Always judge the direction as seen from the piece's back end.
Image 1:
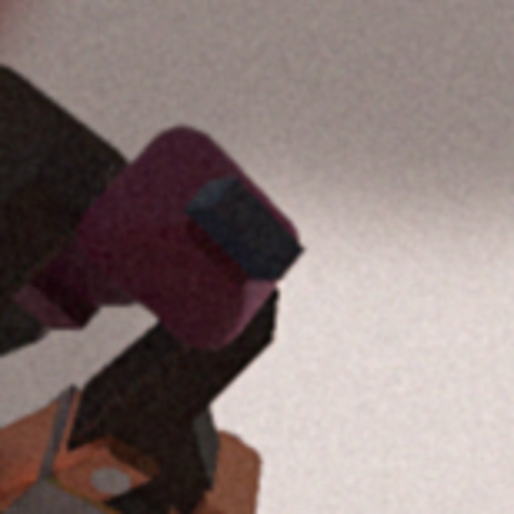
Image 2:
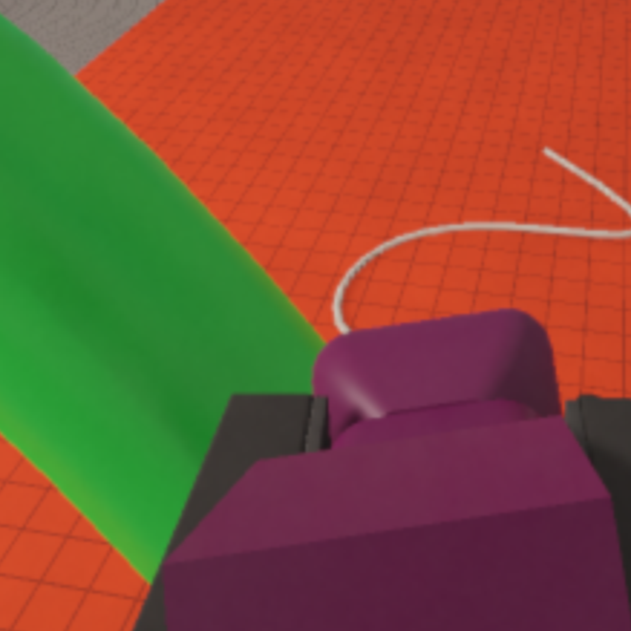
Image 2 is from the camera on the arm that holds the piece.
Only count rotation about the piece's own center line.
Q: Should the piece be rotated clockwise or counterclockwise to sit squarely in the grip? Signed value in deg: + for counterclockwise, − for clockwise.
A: -8.8
